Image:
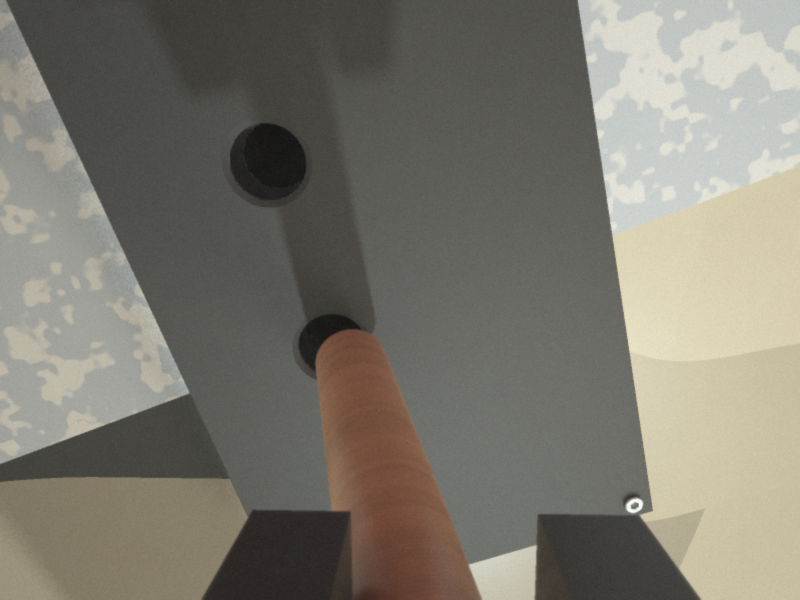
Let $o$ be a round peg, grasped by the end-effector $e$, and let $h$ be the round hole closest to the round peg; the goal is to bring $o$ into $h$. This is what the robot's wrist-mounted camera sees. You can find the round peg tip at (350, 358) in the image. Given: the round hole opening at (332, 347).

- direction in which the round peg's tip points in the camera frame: [-0.19, -0.33, 0.93]
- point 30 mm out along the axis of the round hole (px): (328, 415)

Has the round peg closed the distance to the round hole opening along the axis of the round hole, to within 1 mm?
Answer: no
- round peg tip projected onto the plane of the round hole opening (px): (350, 346)
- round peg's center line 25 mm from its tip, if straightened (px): (351, 418)

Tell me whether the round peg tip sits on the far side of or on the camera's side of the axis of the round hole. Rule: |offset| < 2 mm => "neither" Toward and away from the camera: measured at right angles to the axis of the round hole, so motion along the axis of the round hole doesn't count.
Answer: neither

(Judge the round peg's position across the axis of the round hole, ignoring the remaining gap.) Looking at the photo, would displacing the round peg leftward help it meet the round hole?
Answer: Yes

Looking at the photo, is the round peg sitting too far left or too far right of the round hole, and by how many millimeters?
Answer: Too far right, 4.1 mm

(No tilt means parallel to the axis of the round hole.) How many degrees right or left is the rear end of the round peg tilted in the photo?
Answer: 5.5° right.

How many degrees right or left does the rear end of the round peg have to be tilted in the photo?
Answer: 5.5° left.

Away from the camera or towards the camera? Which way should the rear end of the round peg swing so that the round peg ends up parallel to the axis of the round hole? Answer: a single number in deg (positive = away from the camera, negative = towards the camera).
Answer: 0.3
